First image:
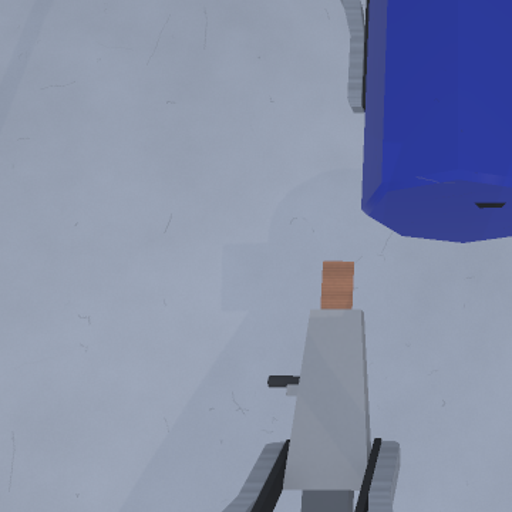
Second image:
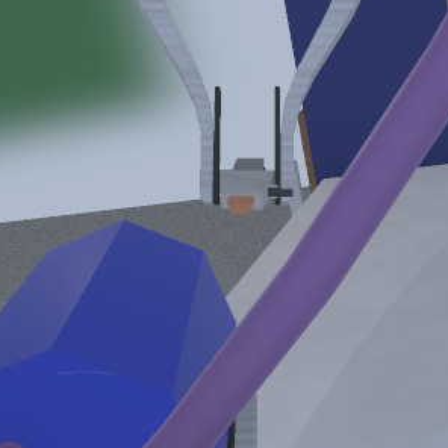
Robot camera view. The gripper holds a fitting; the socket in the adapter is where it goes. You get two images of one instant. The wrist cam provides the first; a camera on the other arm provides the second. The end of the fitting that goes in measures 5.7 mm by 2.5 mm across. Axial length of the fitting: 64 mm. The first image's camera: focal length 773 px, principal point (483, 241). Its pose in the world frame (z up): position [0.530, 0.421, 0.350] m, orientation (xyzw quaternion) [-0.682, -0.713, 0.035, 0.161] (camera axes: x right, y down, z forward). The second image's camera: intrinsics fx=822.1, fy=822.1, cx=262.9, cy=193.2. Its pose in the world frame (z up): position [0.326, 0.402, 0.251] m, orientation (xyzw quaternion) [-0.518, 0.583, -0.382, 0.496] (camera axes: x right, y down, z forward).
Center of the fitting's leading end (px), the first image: (339, 262)
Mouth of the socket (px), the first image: (490, 205)
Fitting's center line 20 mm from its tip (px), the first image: (334, 374)
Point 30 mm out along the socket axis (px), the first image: (492, 351)
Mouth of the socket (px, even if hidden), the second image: (98, 293)
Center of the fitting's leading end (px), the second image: (240, 208)
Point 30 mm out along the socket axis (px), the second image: (123, 245)
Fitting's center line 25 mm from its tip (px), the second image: (245, 189)
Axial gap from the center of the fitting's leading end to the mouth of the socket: 16 mm
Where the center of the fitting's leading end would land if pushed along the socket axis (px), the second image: (238, 230)
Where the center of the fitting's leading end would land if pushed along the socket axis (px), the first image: (343, 182)
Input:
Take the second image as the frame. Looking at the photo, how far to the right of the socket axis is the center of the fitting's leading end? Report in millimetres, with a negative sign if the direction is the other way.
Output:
22
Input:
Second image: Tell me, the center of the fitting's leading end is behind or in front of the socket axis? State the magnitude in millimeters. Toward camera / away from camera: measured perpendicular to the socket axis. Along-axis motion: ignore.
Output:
In front, 21 mm
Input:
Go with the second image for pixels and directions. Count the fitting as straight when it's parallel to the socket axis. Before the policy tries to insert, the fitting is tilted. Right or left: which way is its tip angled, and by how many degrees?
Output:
Left, 3 degrees
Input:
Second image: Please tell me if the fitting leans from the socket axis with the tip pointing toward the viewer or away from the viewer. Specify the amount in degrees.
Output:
Toward, 5°
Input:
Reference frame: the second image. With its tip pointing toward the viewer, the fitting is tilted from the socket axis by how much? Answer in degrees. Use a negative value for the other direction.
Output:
5
